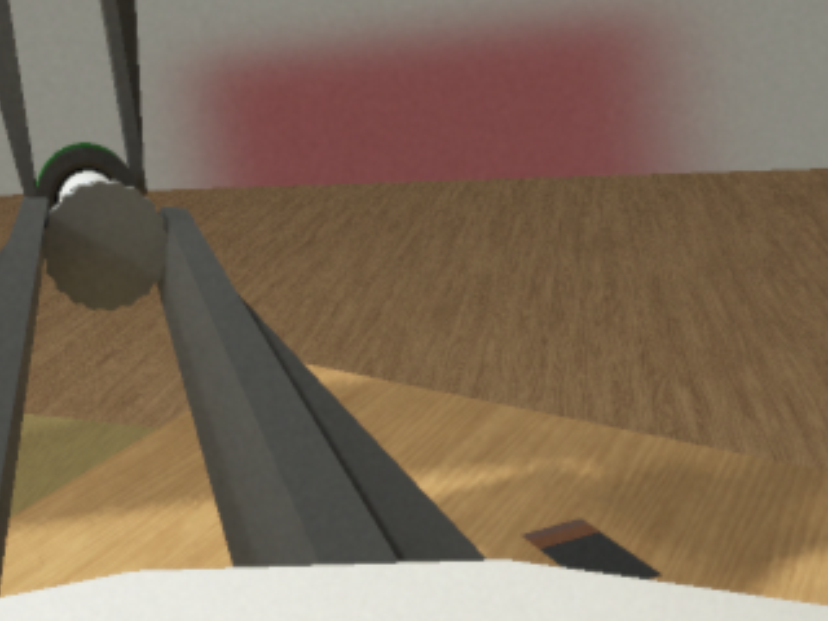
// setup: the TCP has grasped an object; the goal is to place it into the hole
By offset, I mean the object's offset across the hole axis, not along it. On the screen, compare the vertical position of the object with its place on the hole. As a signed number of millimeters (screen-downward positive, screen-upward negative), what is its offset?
-1.1 mm
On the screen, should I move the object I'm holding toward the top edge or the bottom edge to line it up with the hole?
bottom
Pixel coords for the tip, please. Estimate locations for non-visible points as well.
(88, 200)
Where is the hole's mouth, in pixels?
(87, 200)
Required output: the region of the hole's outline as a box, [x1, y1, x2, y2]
[54, 167, 120, 234]
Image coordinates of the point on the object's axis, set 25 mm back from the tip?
(91, 207)
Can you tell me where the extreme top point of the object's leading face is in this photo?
(88, 174)
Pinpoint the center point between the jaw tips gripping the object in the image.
(101, 233)
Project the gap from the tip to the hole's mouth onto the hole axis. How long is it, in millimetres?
Can't tell exactly when looking along the axis: about 7 to 32 mm. A look from the side would settle it.
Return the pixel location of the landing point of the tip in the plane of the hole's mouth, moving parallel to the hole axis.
(87, 196)
